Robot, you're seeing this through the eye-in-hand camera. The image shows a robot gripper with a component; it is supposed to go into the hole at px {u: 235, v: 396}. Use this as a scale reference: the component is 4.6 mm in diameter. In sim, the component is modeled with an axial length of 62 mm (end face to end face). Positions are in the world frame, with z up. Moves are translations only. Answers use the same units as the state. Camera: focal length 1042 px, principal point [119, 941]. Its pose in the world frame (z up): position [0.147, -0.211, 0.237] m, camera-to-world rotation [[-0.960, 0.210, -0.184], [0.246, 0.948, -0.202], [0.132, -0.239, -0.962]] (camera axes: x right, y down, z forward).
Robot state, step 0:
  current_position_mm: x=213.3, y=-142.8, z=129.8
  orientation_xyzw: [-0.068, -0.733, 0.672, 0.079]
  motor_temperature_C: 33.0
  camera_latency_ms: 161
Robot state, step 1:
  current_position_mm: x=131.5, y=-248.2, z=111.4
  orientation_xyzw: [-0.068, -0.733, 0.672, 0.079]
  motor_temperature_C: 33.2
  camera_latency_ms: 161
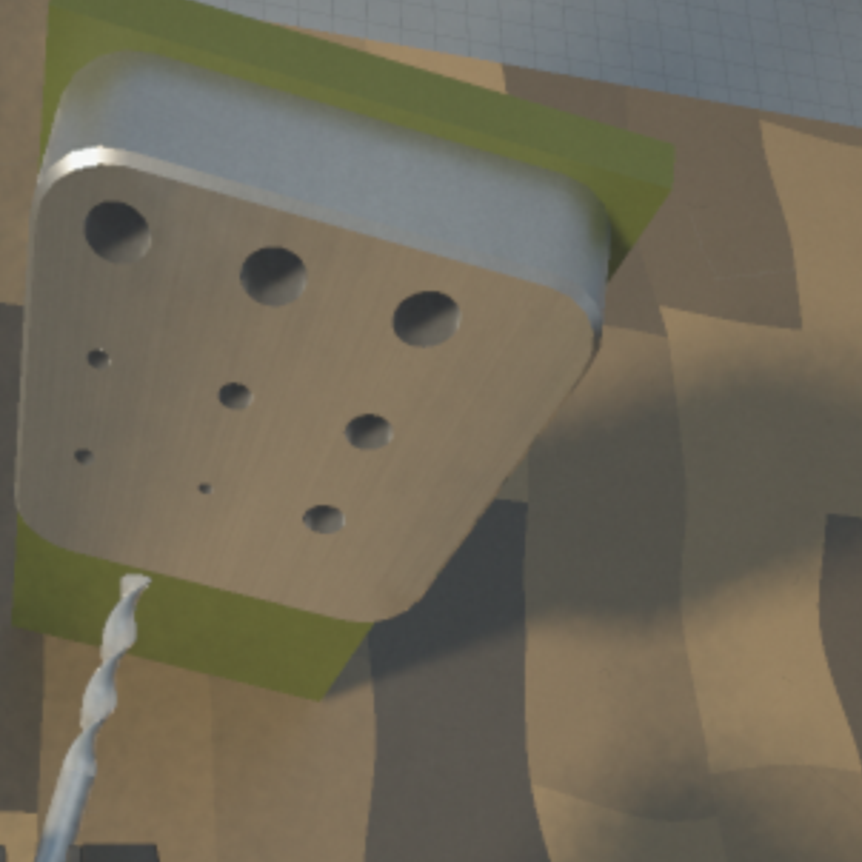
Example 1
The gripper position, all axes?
x=131.5, y=-248.2, z=111.4
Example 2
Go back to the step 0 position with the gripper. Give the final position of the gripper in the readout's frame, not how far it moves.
x=213.3, y=-142.8, z=129.8
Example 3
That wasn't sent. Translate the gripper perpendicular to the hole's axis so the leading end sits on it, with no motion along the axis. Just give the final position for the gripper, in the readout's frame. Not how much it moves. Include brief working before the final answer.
Now at x=131.5, y=-248.2, z=111.4
Move by x=-7.8, y=3.7, z=1.8
x: 131.5 - 7.8 = 123.7
y: -248.2 + 3.7 = -244.5
z: 111.4 + 1.8 = 113.2
Final answer: x=123.7, y=-244.5, z=113.2
